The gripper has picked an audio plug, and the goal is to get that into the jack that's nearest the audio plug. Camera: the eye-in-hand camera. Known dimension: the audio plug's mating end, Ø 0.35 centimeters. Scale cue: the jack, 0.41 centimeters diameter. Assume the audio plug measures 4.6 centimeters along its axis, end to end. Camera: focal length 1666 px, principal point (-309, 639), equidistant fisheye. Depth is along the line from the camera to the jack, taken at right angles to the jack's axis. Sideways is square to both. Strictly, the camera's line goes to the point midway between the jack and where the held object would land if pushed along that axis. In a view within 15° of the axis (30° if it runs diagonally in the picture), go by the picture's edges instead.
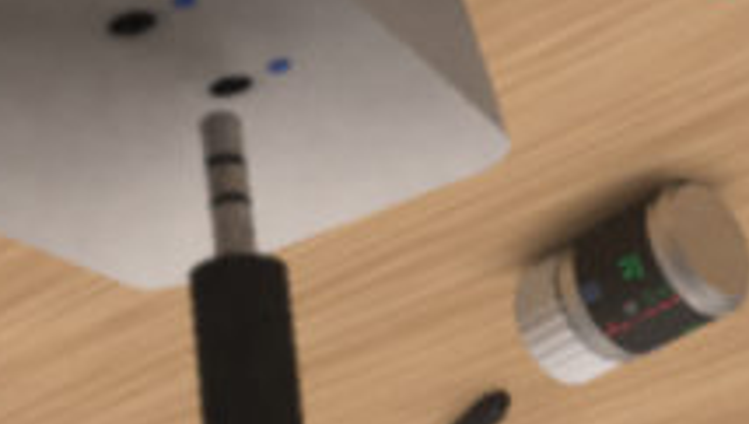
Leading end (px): (219, 117)
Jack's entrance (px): (230, 85)
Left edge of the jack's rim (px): (207, 91)
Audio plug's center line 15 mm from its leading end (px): (239, 283)
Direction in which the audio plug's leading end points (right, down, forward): [0.01, -0.98, 0.19]
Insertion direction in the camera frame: [-0.12, -0.98, 0.19]
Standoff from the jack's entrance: 4 mm
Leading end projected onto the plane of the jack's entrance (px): (207, 73)
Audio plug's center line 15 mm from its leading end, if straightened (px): (260, 283)

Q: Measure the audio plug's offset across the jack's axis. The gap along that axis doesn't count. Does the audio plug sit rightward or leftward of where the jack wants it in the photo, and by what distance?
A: Leftward, 2 mm

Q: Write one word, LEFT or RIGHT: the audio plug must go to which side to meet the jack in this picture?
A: RIGHT

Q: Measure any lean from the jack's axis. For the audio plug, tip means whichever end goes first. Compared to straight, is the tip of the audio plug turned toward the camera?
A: No

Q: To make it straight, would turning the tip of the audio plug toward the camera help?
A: Yes

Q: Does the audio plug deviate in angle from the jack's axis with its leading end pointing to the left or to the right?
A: Right

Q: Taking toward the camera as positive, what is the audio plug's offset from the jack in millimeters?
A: 3 mm

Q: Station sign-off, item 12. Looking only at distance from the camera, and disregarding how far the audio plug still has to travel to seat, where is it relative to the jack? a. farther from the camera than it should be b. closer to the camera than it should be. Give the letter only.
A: b
